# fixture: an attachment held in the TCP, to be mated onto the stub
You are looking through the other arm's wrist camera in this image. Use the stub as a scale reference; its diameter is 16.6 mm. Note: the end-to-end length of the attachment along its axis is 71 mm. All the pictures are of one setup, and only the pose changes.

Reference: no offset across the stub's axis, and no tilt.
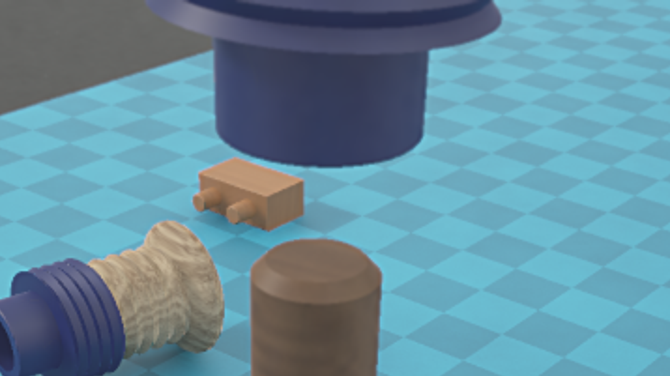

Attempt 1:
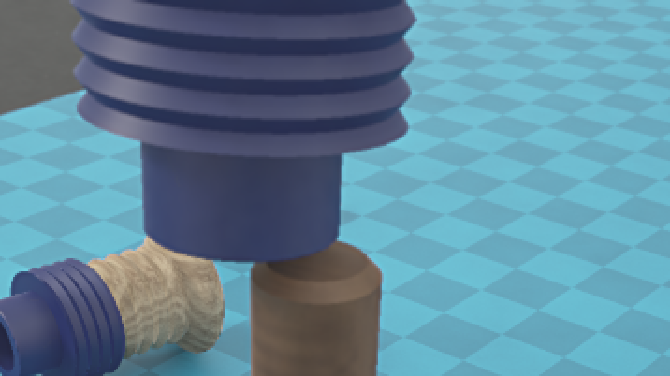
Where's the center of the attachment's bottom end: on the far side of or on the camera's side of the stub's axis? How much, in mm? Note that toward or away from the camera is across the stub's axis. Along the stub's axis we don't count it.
far side, 2.2 mm

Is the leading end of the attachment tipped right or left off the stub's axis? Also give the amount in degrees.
left, 1.0°

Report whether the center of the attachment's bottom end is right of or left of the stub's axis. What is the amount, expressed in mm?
left, 9.2 mm

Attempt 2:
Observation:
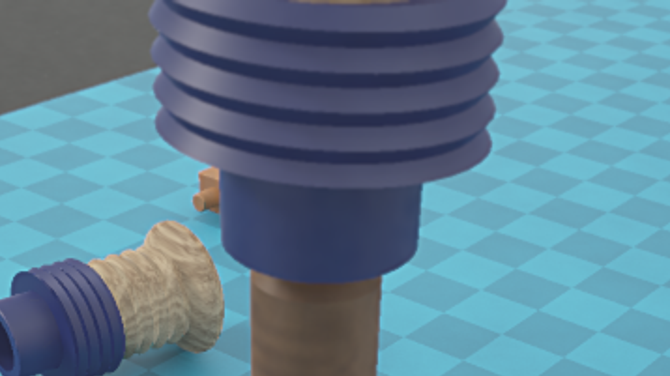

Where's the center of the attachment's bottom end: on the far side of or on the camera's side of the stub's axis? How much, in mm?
camera's side, 0.2 mm

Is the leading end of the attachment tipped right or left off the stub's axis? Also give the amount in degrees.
left, 0.1°

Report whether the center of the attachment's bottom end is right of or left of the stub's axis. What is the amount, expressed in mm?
right, 0.3 mm

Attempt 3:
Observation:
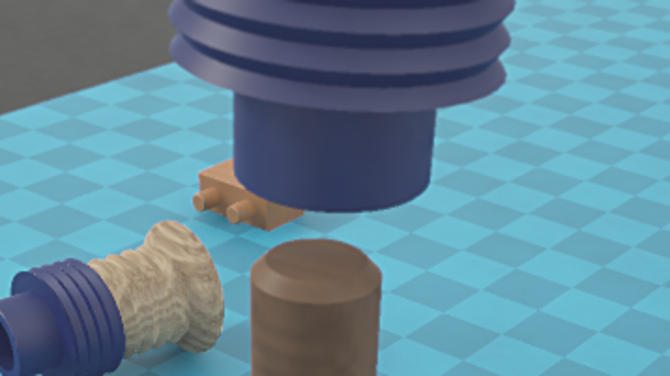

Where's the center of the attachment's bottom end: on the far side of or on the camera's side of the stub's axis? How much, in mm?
far side, 4.9 mm

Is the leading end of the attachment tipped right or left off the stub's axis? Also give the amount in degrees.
left, 0.8°

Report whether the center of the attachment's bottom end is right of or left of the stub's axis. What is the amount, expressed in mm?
right, 1.6 mm

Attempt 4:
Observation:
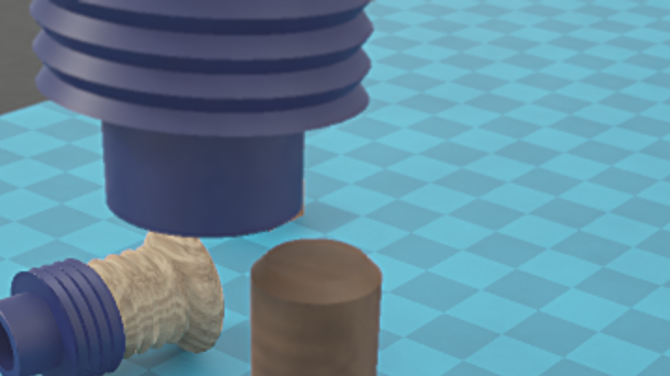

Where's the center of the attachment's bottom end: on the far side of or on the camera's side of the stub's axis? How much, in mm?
far side, 4.9 mm

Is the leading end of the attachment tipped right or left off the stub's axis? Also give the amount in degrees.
left, 1.0°

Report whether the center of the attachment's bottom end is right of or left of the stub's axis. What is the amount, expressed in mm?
left, 13.8 mm

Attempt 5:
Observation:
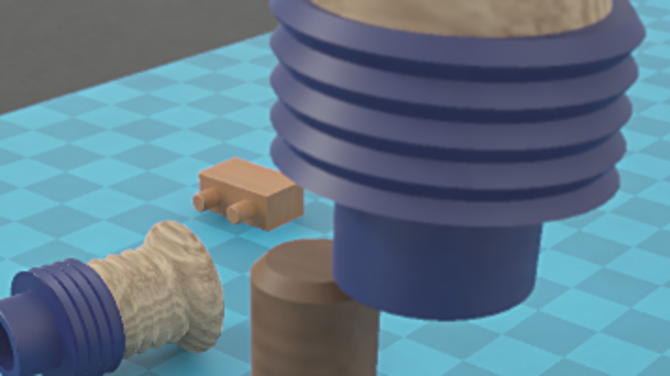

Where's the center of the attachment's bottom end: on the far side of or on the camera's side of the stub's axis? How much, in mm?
camera's side, 6.7 mm

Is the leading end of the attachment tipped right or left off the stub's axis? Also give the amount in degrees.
0.0°

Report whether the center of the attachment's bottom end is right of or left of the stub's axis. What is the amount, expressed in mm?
right, 14.2 mm

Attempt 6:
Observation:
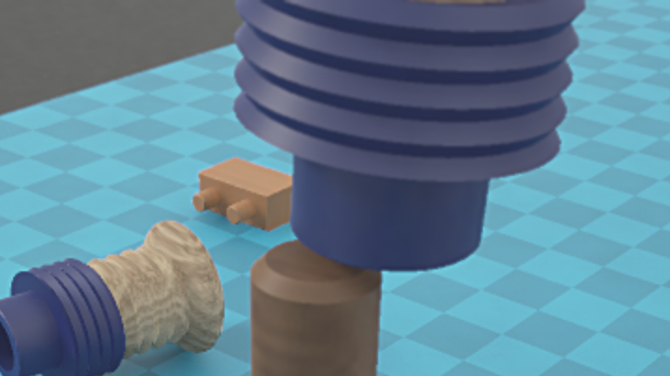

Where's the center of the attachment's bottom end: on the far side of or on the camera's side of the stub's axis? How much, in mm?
far side, 5.1 mm

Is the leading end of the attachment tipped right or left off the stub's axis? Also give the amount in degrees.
left, 2.1°

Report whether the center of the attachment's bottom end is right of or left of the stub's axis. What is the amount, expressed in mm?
right, 8.5 mm

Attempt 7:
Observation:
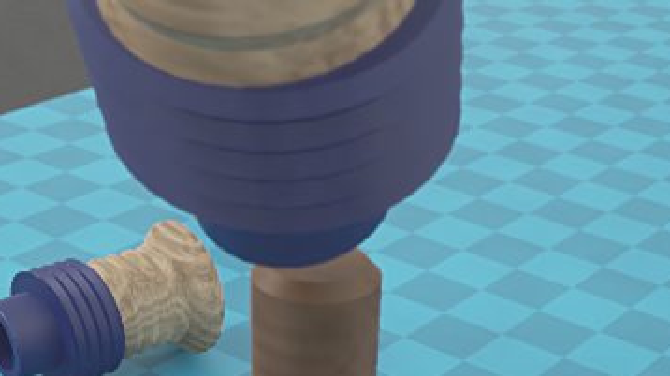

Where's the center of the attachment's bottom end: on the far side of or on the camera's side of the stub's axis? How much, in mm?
camera's side, 1.4 mm

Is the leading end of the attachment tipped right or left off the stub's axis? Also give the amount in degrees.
right, 5.8°

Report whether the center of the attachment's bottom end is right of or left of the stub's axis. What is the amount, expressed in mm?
left, 3.0 mm
